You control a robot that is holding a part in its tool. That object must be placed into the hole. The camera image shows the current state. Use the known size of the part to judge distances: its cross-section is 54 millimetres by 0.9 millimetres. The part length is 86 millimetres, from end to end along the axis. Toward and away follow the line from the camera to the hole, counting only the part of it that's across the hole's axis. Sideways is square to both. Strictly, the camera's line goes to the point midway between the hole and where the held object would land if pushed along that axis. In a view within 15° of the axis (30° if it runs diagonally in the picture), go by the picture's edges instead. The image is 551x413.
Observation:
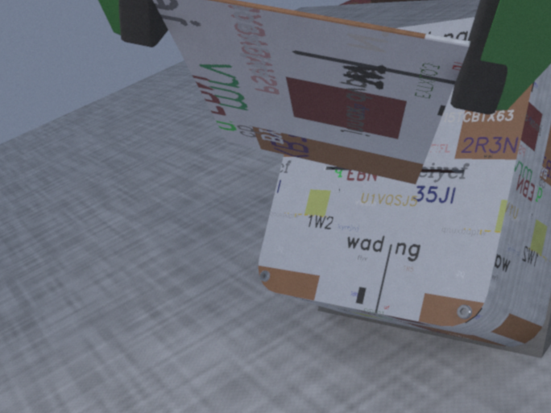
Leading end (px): (318, 161)
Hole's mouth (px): (388, 169)
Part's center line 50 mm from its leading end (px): (310, 94)
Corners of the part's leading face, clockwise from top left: (232, 139), (411, 180), (410, 183), (231, 142)
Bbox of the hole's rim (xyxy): [327, 166, 460, 172]
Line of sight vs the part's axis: 16°
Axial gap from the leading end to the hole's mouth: 53 mm
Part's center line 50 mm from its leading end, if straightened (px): (192, 94)
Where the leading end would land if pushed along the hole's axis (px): (413, 210)
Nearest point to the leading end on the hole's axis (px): (294, 115)

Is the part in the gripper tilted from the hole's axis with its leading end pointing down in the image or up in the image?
Down

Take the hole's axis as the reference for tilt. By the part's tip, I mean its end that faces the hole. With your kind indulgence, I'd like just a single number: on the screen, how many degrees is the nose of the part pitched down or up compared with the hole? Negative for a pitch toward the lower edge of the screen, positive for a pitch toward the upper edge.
-14°

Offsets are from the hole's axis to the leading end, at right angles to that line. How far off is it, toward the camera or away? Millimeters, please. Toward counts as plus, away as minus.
+17 mm

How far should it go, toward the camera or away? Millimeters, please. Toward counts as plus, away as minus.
-17 mm

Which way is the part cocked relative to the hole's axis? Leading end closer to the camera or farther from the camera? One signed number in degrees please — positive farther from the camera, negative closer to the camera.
31

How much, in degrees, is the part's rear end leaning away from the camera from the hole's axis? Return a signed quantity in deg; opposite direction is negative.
-31

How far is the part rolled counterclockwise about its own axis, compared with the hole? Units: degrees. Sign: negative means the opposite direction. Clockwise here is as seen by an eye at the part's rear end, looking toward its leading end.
-2

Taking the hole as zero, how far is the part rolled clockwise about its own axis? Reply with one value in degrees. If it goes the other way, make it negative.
2
